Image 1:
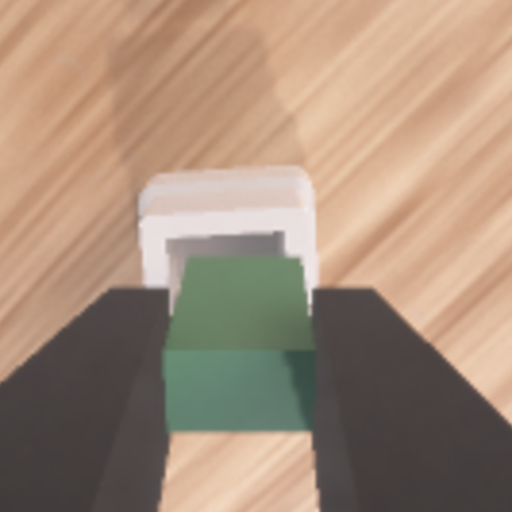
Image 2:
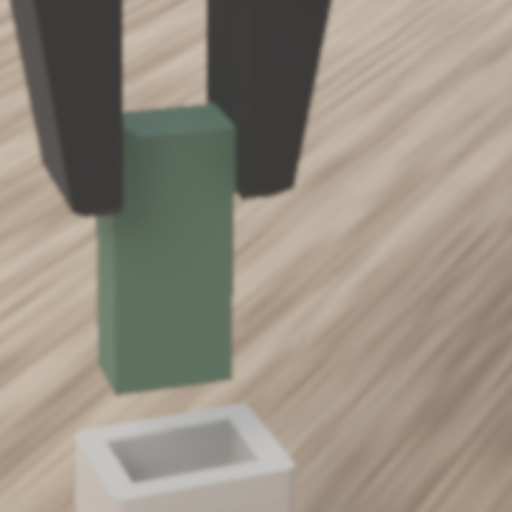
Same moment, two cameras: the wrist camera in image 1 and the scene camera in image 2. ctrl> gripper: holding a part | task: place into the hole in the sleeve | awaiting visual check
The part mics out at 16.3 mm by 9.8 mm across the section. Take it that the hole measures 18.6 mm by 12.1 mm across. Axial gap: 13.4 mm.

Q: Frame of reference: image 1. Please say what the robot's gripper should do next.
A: Roll the part 3° counterclockwise, as seen from its back end. Shift the part 3.0 mm left and 1.8 mm away from the camera. Then guide it straight in.
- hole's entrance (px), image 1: [226, 272]
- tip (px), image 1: [244, 288]
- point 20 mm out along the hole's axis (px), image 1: [221, 313]
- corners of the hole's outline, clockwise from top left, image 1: [164, 239], [282, 231], [286, 304], [171, 311]
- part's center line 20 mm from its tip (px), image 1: [242, 337]
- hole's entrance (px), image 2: [183, 449]
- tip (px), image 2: [164, 372]
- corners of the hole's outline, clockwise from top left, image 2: [106, 440], [230, 418], [261, 458], [133, 482]
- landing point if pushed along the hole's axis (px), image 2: [164, 458]
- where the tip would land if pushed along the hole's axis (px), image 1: [246, 262]
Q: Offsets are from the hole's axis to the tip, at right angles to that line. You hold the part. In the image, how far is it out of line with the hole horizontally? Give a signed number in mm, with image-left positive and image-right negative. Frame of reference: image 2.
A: +2.6 mm
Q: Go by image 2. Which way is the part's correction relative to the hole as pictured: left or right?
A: Right
